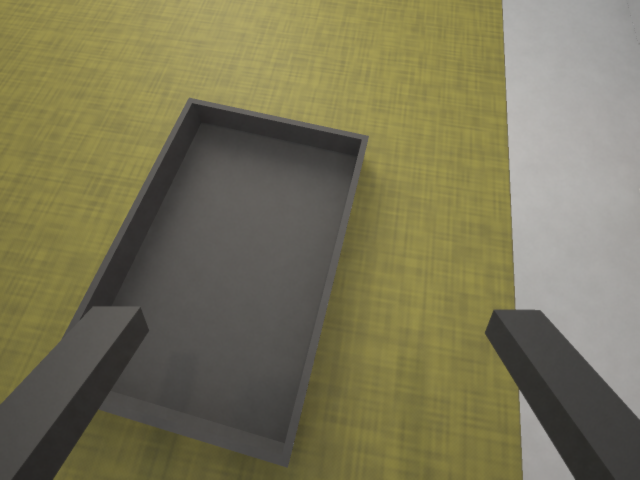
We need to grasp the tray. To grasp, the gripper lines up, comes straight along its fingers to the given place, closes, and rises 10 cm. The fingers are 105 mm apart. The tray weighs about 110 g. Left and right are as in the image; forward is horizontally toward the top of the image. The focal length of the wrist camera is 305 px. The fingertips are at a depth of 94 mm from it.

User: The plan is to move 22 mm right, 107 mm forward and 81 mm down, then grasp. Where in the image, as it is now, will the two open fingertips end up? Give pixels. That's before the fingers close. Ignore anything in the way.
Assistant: [272, 167] and [427, 169]

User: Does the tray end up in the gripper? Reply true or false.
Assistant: true

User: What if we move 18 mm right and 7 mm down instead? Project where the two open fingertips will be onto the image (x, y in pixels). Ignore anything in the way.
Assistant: [213, 318] and [530, 320]

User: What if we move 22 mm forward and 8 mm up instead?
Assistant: [147, 240] and [487, 243]

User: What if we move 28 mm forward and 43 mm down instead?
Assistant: [206, 265] and [428, 267]

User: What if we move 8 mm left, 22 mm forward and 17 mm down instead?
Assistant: [159, 262] and [431, 265]

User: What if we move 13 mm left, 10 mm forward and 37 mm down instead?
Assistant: [165, 302] and [406, 303]

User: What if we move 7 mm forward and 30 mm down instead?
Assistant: [189, 307] and [445, 309]
